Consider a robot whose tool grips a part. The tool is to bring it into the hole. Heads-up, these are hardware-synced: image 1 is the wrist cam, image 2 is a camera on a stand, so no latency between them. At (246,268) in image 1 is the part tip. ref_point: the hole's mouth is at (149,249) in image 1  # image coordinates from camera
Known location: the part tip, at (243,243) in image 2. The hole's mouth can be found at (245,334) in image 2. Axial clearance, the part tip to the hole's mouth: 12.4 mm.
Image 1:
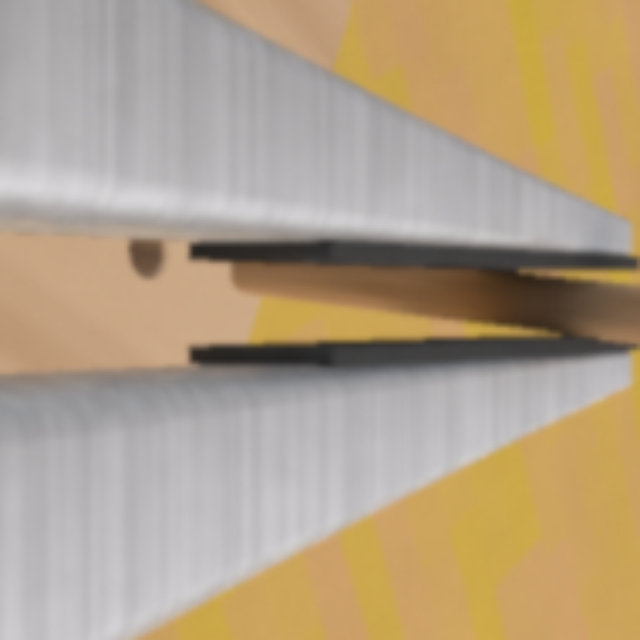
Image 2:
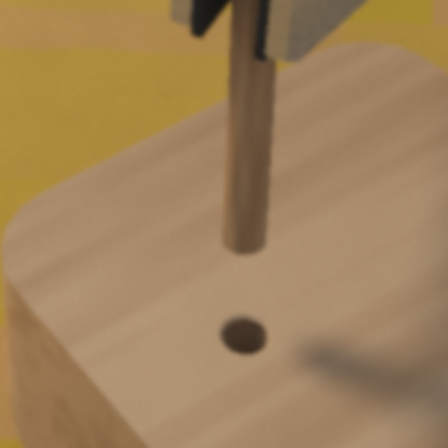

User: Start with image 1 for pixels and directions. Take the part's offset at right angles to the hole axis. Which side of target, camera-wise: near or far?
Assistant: Near.

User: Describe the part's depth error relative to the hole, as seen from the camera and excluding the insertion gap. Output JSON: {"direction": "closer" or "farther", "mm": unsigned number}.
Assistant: {"direction": "closer", "mm": 2.1}

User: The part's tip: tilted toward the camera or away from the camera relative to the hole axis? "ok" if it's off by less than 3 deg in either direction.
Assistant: away

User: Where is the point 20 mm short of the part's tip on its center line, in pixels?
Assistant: (413,288)

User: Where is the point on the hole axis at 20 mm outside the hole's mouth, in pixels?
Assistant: (331,248)

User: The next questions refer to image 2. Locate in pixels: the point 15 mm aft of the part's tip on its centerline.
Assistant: (249,129)

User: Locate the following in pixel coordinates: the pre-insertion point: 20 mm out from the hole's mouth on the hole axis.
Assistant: (255,216)

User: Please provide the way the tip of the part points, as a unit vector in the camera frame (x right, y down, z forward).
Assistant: [0.02, 0.83, 0.55]

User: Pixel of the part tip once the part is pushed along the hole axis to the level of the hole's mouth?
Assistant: (238,315)

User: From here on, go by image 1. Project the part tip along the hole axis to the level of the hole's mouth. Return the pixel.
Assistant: (134,269)

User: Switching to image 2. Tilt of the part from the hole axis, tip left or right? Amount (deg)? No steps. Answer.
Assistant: 1.2 deg right

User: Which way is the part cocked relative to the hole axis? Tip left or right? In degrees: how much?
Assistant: 1.2 deg right
